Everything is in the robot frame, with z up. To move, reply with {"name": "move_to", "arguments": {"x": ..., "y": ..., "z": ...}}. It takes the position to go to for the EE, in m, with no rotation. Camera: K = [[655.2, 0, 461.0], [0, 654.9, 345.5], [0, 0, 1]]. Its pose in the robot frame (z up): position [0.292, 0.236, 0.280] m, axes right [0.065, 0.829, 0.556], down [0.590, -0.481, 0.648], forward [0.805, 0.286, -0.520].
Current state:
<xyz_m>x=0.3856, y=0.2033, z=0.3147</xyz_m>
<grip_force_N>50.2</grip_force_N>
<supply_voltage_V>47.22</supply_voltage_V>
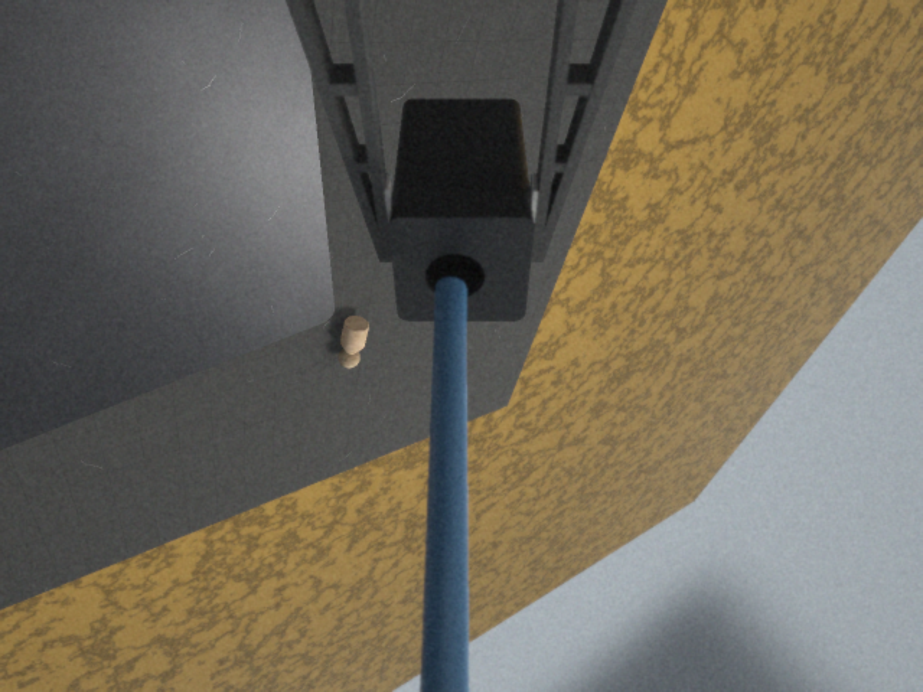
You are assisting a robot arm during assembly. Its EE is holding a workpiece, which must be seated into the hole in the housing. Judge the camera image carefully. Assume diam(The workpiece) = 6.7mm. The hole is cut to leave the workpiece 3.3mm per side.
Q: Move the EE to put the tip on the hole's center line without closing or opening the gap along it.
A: {"name": "move_to", "arguments": {"x": 0.3858, "y": 0.2040, "z": 0.3152}}
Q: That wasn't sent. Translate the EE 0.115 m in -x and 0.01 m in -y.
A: {"name": "move_to", "arguments": {"x": 0.2706, "y": 0.1933, "z": 0.3147}}
